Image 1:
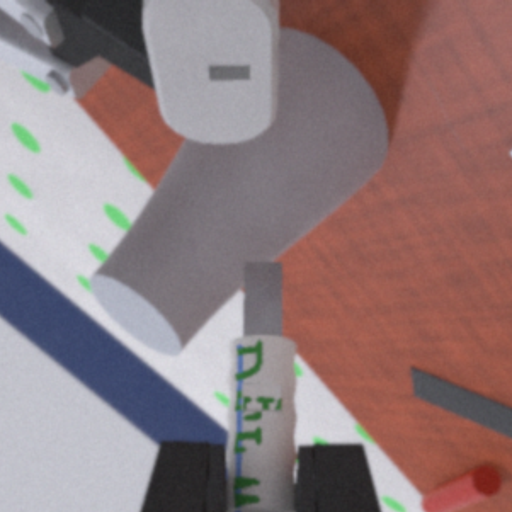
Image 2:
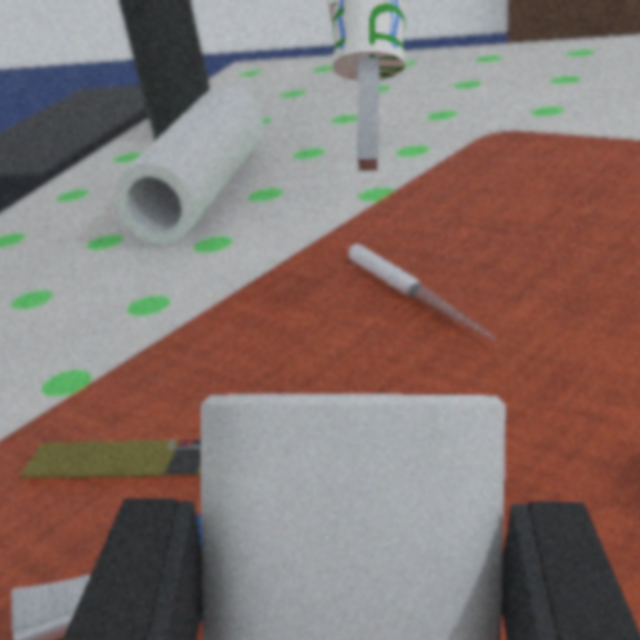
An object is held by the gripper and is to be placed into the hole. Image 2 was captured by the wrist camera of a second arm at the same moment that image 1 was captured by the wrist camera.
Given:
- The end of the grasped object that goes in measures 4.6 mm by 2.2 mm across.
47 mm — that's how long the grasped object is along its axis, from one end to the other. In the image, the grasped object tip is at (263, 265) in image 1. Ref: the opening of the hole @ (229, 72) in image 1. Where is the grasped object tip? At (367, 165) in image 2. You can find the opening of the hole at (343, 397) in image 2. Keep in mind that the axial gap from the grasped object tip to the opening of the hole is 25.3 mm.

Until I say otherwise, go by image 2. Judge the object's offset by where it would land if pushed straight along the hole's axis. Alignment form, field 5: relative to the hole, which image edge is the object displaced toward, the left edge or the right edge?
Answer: Right edge
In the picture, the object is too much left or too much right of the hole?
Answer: Too much right
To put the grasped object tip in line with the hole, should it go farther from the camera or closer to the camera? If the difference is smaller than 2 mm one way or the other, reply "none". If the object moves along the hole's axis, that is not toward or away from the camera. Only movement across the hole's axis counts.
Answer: closer
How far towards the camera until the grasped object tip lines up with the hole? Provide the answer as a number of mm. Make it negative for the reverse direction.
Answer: 4.5
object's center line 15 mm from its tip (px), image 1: (262, 383)
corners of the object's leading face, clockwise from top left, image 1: (244, 261), (282, 261), (281, 269), (244, 269)
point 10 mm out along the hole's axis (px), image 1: (228, 142)
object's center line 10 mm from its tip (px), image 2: (368, 70)
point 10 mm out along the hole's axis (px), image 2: (343, 302)
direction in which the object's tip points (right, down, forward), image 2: [0.00, 1.00, 0.06]
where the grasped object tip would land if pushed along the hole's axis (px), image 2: (366, 399)
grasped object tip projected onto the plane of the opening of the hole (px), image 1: (264, 85)
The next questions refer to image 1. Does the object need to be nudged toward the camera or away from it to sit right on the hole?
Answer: Toward it
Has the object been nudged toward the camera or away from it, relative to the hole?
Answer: Away from it
